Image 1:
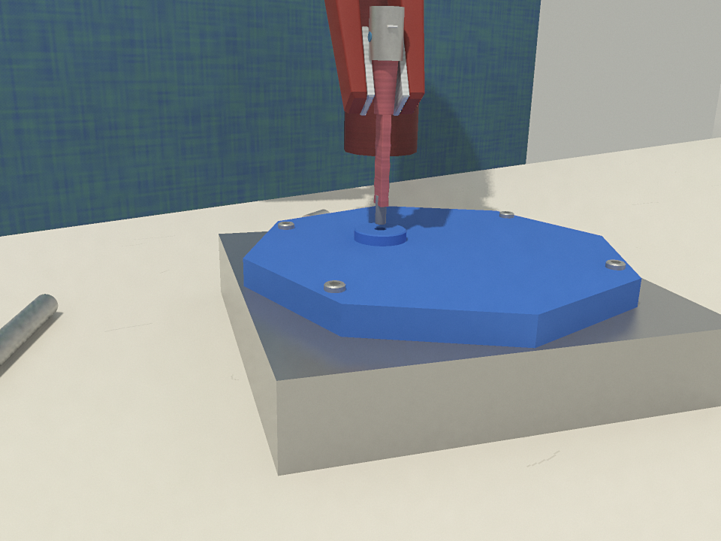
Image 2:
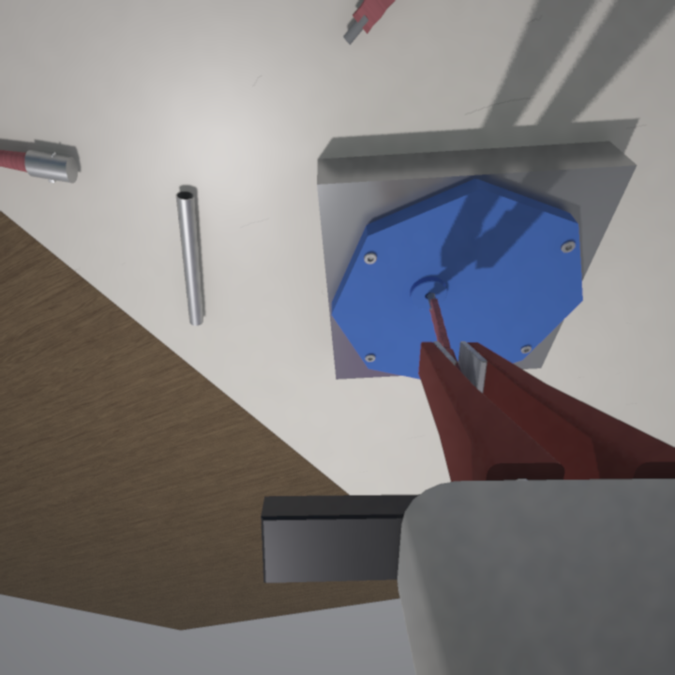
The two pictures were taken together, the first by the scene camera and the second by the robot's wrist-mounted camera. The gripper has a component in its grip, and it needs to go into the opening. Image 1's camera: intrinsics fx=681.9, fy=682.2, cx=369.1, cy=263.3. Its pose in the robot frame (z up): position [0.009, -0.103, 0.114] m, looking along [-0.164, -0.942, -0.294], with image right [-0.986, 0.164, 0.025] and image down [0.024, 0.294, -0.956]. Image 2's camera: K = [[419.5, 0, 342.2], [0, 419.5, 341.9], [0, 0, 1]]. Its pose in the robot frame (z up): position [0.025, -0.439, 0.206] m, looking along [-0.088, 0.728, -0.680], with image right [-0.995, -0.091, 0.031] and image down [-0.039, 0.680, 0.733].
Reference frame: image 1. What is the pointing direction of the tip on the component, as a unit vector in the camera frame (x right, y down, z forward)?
[-0.03, 0.96, 0.29]
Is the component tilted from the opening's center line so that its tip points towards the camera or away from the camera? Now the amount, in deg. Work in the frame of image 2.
0°
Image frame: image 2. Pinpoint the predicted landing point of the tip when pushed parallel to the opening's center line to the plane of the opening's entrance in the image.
[430, 293]
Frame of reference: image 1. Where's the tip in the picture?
[380, 223]
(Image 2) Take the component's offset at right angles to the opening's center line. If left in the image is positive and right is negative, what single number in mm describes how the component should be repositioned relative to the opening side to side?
+1 mm
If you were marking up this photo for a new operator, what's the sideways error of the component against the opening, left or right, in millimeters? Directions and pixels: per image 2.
Right, 1 mm
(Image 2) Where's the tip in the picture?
[431, 295]
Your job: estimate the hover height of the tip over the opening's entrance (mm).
1 mm
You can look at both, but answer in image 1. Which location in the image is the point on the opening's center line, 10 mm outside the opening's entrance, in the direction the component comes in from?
[381, 198]
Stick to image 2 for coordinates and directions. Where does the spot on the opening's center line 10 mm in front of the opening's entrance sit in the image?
[432, 310]
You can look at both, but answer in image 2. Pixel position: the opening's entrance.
[429, 296]
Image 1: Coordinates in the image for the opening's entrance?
[380, 228]
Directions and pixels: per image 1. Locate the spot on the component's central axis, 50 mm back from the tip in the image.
[385, 65]
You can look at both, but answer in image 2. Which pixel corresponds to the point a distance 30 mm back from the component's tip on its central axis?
[443, 343]
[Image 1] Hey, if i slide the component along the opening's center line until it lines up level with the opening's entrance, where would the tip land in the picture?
[380, 227]
